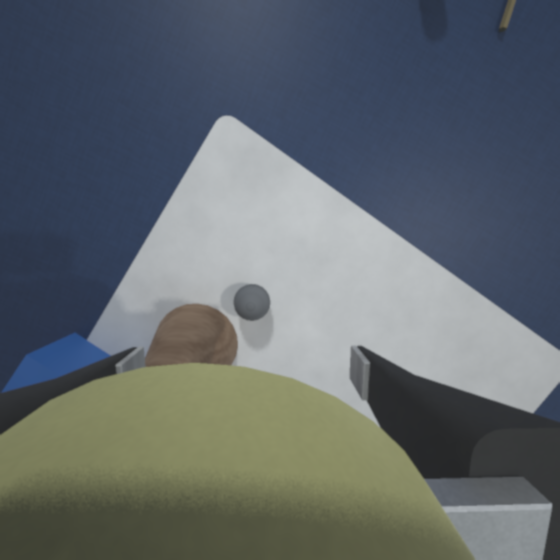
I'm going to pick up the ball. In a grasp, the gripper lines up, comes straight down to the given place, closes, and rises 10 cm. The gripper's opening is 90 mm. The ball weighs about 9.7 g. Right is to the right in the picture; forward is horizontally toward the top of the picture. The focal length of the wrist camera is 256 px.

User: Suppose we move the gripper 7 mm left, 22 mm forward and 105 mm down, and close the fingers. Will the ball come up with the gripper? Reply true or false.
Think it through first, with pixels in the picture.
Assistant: Open fingertips: (197, 279) and (305, 279)
Their height above the table: 18 mm
Way in: clear.
The fingers overlap it by 7 mm from their tips.
They meet a corner or a slope.
That's too steep for friction to hold.
Answer: false

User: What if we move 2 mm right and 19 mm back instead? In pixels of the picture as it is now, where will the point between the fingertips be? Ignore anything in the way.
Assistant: (253, 402)

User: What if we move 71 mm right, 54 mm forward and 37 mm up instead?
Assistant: (491, 236)

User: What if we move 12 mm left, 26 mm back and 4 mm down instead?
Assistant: (225, 412)

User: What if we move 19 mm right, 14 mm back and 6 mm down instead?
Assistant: (291, 385)

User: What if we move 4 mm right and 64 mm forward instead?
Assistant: (257, 215)

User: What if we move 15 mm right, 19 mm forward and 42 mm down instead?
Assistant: (279, 299)

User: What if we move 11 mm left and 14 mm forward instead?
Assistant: (223, 331)
